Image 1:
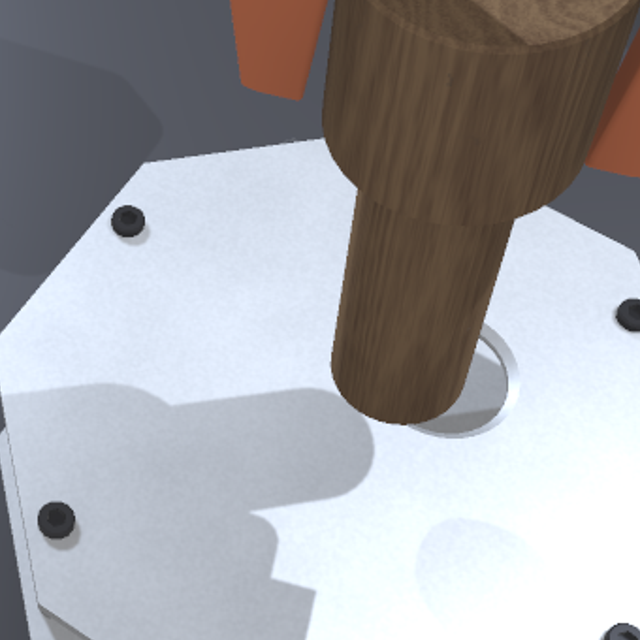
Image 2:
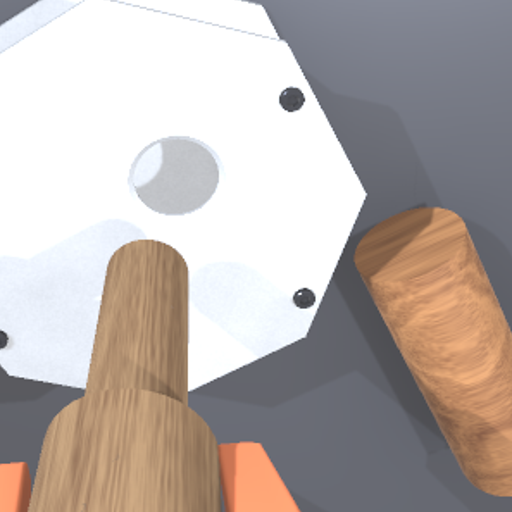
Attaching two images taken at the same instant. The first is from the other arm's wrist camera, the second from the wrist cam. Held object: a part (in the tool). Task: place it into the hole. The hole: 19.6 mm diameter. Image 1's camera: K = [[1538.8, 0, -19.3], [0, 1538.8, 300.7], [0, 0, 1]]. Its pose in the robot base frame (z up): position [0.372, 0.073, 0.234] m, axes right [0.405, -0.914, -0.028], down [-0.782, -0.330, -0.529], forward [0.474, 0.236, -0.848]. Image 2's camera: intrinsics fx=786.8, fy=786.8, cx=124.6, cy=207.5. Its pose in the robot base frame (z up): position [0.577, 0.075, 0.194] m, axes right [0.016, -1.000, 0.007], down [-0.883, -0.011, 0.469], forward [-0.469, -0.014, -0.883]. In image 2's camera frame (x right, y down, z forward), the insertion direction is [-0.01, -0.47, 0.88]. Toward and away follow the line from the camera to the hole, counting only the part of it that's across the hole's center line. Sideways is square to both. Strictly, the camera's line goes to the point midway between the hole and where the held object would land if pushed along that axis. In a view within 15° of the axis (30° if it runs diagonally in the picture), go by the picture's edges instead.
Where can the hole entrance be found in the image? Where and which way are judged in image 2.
(176, 180)

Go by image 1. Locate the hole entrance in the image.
(442, 371)

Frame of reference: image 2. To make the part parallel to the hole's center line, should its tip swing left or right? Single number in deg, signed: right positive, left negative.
-5

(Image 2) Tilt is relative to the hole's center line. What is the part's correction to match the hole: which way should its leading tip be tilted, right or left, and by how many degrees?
Left, 5 degrees

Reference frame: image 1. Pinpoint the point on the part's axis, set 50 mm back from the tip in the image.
(449, 141)

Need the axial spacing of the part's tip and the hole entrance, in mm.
16 mm

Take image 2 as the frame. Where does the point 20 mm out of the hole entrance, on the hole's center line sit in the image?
(183, 223)

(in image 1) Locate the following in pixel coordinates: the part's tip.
(396, 374)

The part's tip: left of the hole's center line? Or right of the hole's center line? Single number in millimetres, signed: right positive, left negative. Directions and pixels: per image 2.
-8

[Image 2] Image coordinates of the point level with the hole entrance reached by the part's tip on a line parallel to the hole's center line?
(145, 231)

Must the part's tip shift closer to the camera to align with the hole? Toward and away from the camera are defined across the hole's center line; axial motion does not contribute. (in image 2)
Yes

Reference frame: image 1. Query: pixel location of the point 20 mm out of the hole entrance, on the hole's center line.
(476, 299)

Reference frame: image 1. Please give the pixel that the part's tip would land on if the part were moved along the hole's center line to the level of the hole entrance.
(373, 430)

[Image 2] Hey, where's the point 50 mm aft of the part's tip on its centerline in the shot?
(132, 439)

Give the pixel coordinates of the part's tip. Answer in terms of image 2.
(148, 269)
